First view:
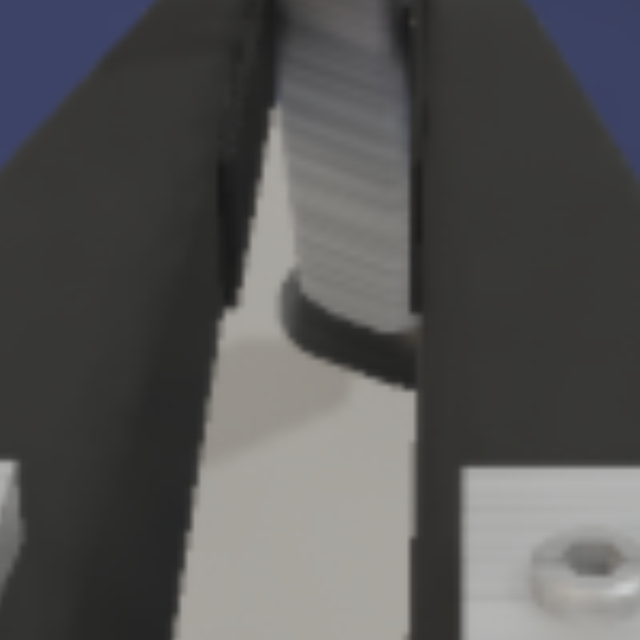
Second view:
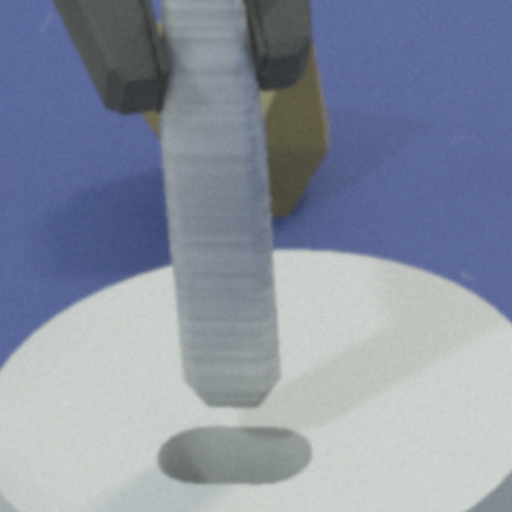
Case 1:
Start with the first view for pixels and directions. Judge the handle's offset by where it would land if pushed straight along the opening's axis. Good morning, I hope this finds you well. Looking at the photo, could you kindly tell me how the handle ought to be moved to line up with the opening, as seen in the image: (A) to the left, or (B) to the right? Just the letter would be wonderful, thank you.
B

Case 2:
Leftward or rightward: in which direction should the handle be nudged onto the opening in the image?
Rightward

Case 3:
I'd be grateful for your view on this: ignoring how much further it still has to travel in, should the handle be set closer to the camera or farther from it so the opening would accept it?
farther

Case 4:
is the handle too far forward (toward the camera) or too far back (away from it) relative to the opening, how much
too far forward, 2.4 mm

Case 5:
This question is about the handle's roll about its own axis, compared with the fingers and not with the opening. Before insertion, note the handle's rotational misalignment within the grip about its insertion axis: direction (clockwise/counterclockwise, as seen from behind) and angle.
Clockwise, 22.0°
